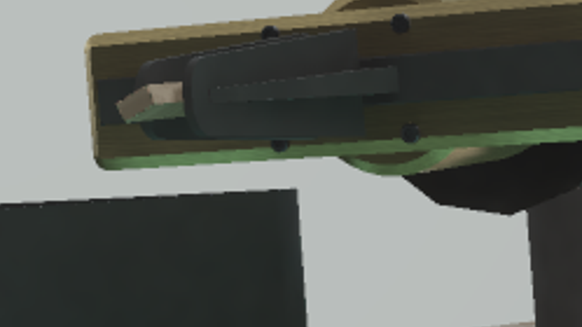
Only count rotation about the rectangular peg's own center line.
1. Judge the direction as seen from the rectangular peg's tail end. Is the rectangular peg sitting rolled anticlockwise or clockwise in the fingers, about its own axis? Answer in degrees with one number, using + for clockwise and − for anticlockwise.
24

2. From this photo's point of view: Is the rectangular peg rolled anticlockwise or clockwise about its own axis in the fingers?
anticlockwise

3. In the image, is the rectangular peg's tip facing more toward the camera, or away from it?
toward

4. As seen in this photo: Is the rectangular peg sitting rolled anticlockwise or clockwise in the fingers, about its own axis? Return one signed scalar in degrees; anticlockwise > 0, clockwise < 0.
24
